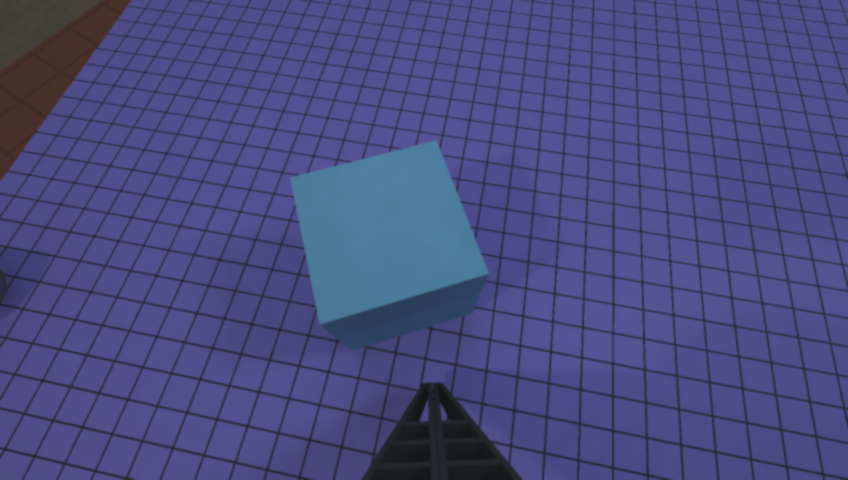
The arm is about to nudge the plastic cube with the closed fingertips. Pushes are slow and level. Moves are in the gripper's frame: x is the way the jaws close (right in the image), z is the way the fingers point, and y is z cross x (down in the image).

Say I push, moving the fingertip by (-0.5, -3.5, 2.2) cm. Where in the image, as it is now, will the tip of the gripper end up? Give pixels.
(415, 278)

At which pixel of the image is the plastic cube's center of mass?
(390, 253)

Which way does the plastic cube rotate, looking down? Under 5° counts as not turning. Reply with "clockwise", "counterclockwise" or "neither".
counterclockwise
